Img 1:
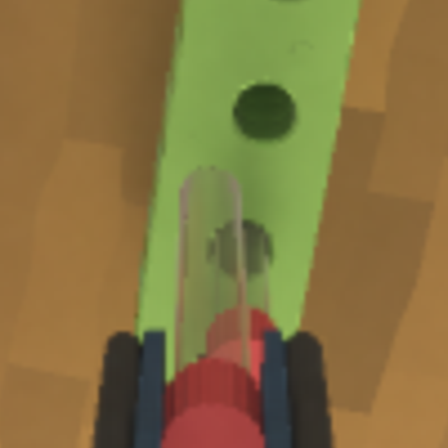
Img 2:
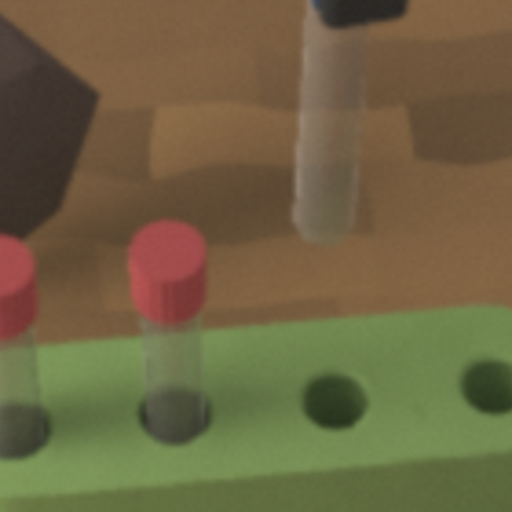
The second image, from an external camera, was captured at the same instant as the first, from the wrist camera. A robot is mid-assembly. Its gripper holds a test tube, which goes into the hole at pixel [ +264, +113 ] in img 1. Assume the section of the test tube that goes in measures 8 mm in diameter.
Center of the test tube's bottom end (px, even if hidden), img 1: [210, 192]
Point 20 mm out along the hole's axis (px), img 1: [268, 165]
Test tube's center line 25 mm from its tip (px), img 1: [211, 269]
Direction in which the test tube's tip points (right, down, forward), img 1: [-0.01, -0.34, 0.94]
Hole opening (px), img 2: [335, 398]
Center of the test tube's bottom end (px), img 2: [323, 223]
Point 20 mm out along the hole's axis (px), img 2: [337, 315]
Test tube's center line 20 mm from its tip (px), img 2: [330, 129]
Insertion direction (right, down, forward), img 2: [0.04, 0.69, 0.72]
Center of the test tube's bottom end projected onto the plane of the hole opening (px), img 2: [322, 353]
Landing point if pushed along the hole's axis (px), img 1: [211, 111]
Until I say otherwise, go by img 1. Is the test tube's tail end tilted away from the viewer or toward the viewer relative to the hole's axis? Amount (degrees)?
2 degrees toward
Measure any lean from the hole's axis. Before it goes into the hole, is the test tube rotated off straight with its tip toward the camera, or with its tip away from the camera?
It's rotated with its tip away from the camera.
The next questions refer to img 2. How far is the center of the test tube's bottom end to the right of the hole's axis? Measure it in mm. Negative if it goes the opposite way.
-2.0
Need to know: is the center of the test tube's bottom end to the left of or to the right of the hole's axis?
Left
